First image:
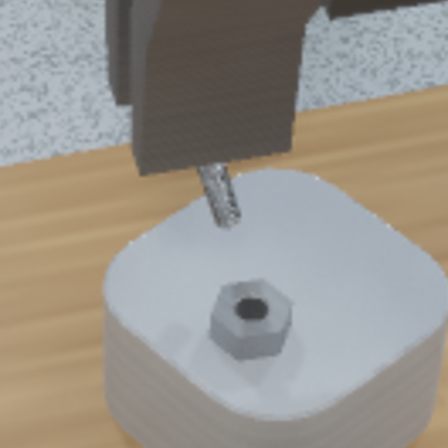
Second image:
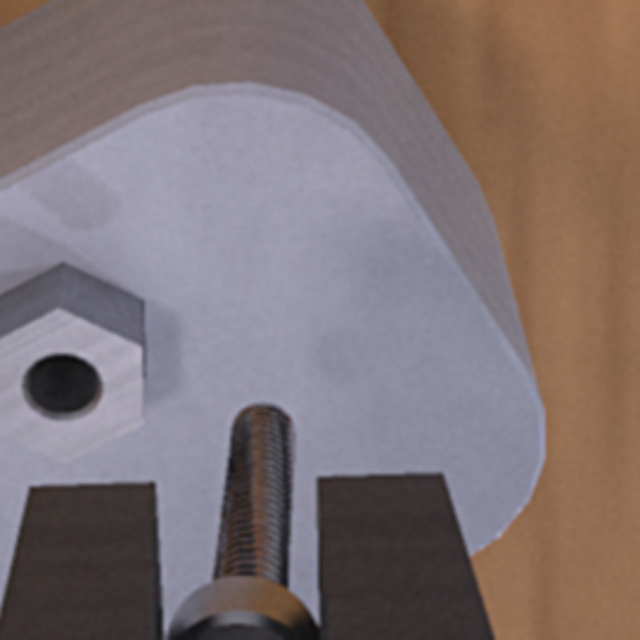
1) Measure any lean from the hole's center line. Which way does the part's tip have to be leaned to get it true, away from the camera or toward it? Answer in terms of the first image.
Toward
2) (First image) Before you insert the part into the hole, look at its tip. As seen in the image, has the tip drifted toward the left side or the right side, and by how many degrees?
The right side, 13 degrees
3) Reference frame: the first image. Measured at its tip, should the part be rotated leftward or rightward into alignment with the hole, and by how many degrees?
Leftward, 13°
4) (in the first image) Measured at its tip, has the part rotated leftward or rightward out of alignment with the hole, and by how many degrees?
Rightward, 13°
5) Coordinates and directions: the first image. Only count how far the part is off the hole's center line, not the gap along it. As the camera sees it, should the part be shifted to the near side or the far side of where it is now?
the near side
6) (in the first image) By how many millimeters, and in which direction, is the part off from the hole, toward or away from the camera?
11.8 mm away from the camera
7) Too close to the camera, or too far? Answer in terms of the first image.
Too far.
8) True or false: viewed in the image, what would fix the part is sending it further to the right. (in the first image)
True
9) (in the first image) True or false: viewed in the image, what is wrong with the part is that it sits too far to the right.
False
